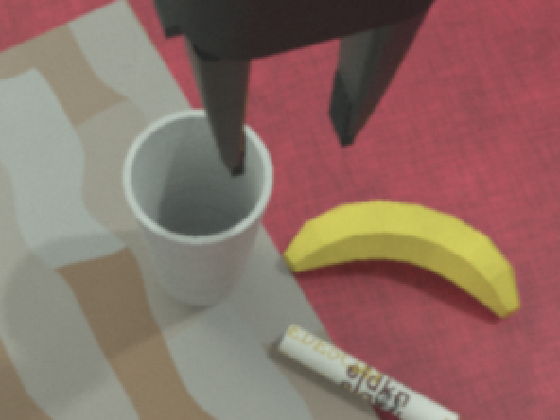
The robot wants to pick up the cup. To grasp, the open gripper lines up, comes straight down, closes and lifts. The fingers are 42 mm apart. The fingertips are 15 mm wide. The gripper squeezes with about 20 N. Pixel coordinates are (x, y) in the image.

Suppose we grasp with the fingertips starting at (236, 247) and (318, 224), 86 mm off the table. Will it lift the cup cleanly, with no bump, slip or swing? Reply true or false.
false
